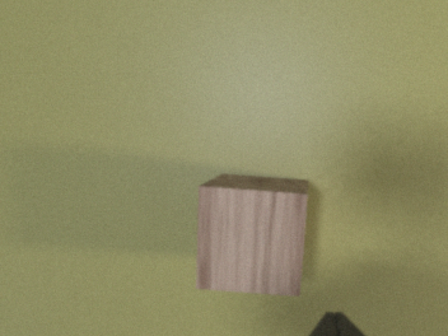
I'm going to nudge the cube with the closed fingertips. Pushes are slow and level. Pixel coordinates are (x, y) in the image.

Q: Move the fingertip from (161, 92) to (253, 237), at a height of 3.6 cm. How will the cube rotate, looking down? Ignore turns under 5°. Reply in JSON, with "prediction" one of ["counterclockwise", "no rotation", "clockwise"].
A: {"prediction": "counterclockwise"}
